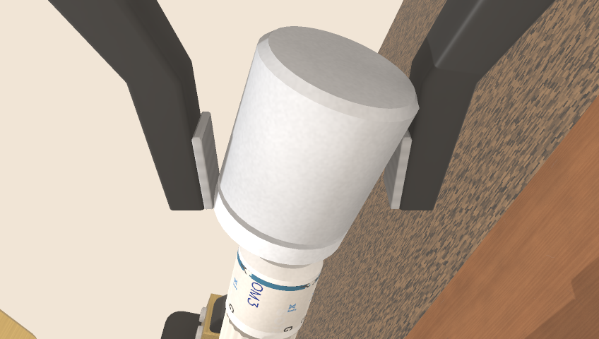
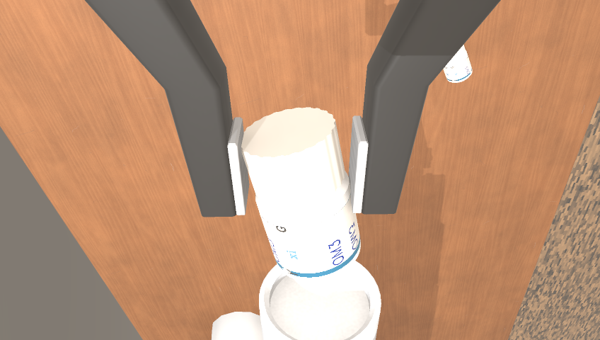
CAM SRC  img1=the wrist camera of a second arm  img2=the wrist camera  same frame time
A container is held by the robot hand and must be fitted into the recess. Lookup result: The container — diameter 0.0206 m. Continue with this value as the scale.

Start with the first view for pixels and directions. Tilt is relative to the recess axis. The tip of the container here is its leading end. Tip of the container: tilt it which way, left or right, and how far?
7° to the right

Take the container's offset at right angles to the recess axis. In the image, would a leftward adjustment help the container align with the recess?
Yes

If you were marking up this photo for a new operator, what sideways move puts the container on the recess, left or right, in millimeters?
Left, 4 mm

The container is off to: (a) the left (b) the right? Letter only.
b

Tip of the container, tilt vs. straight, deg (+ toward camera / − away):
-10°
